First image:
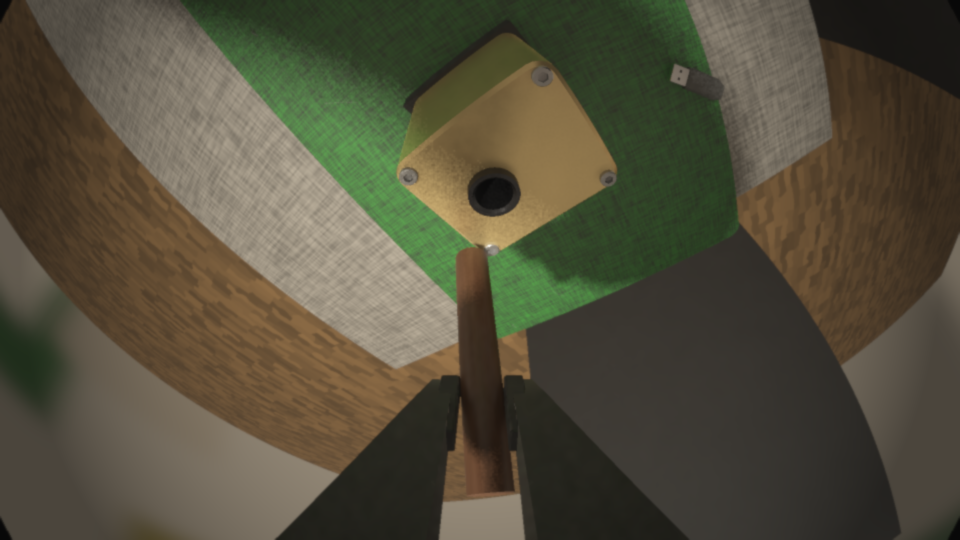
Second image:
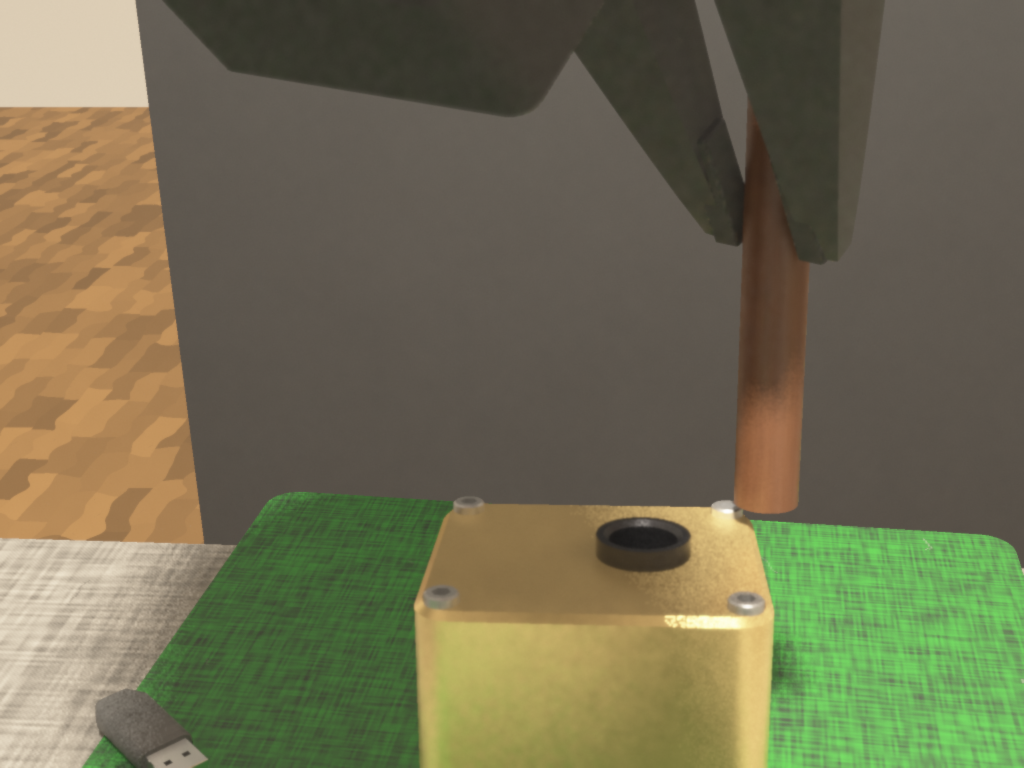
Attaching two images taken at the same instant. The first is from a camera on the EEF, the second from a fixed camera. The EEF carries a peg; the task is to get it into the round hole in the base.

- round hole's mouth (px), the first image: [494, 196]
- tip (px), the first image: [471, 258]
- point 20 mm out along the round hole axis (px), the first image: [501, 231]
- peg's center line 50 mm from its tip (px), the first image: [479, 365]
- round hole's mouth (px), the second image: [643, 534]
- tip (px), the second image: [765, 502]
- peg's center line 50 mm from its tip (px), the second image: [775, 275]
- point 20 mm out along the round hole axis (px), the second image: [644, 441]
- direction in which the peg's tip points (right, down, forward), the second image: [0.01, 0.96, 0.27]
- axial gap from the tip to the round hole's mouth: 0 mm
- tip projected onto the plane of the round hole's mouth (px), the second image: [765, 502]
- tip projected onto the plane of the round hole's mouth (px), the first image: [471, 258]
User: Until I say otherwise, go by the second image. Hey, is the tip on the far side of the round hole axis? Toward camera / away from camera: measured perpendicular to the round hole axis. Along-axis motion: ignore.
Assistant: yes
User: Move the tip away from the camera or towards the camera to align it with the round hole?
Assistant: towards
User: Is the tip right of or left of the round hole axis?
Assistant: right
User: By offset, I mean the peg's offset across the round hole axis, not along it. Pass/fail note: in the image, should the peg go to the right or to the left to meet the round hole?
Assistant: To the left
